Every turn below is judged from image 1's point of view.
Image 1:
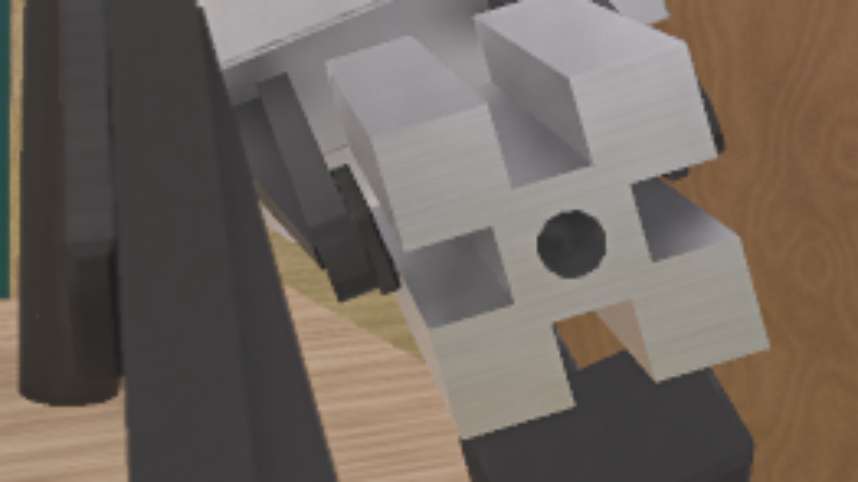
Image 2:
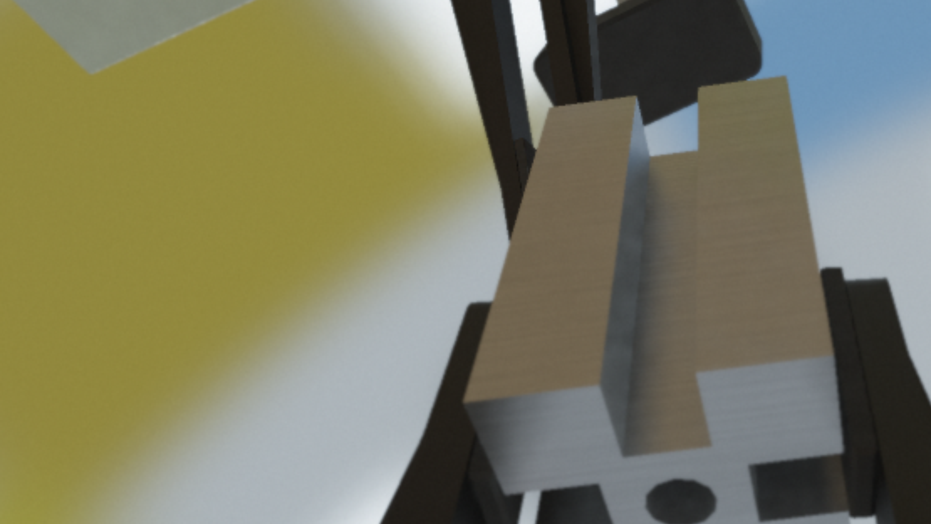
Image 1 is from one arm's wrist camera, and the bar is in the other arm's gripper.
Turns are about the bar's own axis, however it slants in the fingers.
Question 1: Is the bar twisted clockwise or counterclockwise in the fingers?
clockwise
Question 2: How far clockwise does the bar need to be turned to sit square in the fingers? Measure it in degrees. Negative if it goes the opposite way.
-5
